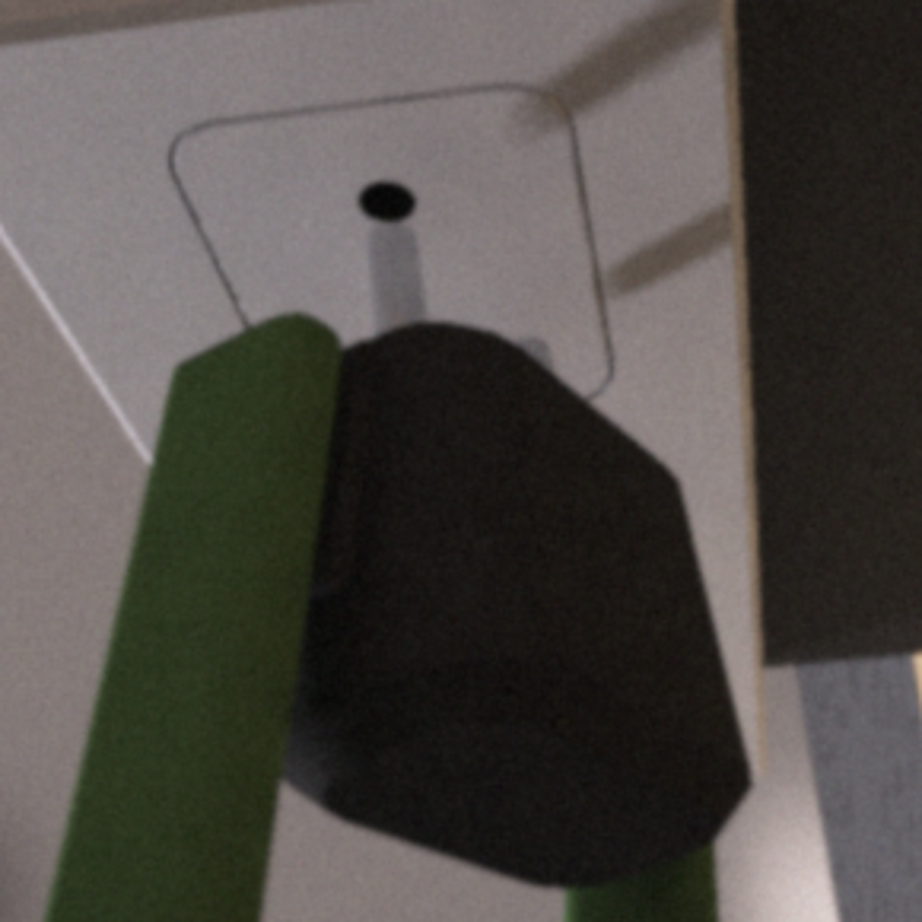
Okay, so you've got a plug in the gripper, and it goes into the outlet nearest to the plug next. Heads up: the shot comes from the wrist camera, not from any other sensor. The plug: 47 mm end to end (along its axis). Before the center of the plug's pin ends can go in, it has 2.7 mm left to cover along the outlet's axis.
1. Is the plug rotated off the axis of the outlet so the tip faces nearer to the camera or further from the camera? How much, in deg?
1° further
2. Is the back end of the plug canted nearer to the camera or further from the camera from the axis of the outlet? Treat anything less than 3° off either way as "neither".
neither
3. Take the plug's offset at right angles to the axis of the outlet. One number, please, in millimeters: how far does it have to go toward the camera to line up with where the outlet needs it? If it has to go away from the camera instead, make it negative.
-1 mm
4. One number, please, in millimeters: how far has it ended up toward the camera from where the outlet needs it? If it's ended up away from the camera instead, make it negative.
+1 mm
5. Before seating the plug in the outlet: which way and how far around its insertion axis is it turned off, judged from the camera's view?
counterclockwise 27°
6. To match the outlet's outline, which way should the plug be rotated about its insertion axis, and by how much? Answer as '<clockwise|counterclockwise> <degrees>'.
clockwise 27
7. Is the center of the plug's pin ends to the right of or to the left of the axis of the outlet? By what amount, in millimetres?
4 mm right
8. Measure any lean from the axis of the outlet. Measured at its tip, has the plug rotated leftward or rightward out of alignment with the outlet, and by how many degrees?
Leftward, 7°
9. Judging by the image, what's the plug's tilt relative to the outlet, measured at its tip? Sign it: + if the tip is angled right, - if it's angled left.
-7°
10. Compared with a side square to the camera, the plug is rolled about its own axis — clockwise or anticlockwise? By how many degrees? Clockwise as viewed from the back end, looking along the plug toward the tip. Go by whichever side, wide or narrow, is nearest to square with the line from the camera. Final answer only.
32° anticlockwise
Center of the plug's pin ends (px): [462, 297]
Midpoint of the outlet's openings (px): [412, 280]
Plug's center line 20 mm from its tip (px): [490, 486]
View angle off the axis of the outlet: 47°
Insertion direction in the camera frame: [-0.04, -0.80, 0.60]
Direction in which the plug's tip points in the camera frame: [-0.16, -0.78, 0.60]
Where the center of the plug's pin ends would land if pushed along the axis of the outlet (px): [462, 274]
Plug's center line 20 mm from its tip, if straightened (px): [459, 489]
